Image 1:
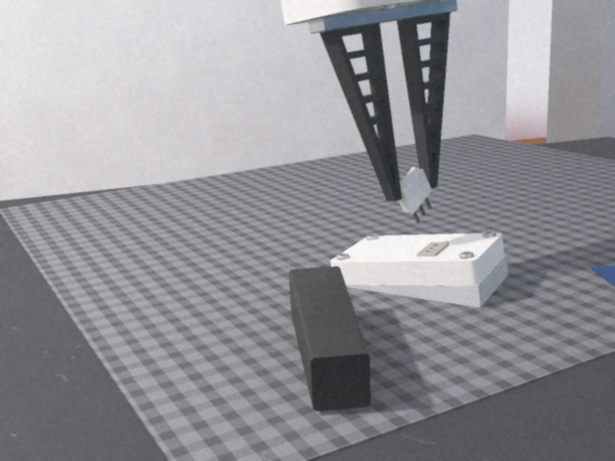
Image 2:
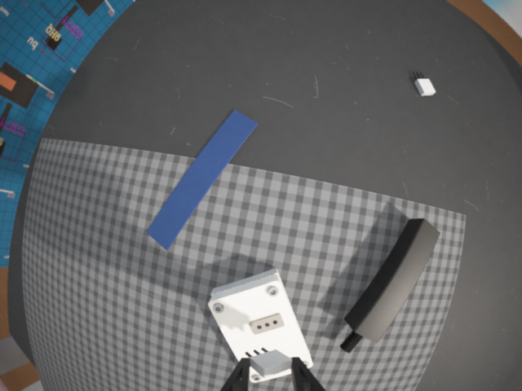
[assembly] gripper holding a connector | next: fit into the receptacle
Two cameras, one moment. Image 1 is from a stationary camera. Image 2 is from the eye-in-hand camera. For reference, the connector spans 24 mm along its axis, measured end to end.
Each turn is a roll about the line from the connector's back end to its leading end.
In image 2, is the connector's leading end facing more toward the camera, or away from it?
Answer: Away
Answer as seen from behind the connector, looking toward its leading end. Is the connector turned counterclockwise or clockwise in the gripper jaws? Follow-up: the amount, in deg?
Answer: 3 deg counterclockwise
